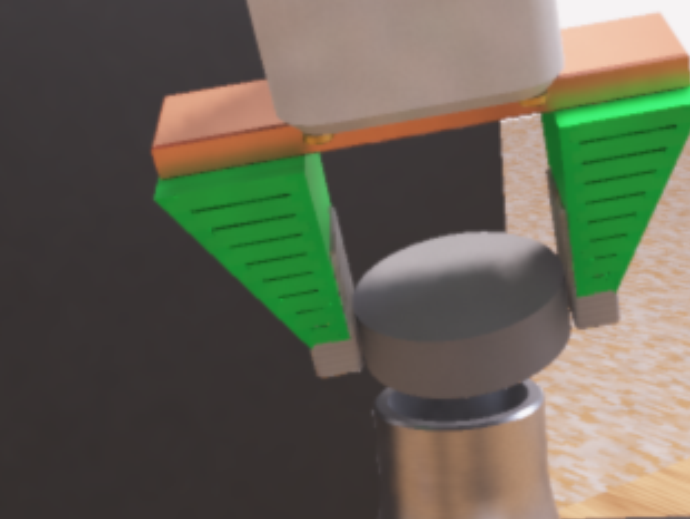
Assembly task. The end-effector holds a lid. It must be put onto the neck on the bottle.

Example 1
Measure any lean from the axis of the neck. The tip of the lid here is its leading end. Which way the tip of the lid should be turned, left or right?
It should be turned to the left.

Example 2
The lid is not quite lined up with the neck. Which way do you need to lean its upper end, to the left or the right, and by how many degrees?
To the right, 6°

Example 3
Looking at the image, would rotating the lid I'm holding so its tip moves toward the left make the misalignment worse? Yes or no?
No

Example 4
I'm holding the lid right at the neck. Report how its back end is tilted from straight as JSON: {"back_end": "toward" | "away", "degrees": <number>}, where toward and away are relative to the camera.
{"back_end": "toward", "degrees": 14}

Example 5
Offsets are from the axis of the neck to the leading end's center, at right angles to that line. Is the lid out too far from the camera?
No

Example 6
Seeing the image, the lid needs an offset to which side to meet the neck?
The left

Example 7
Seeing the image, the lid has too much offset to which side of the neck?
The right

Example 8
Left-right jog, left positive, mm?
2.6 mm
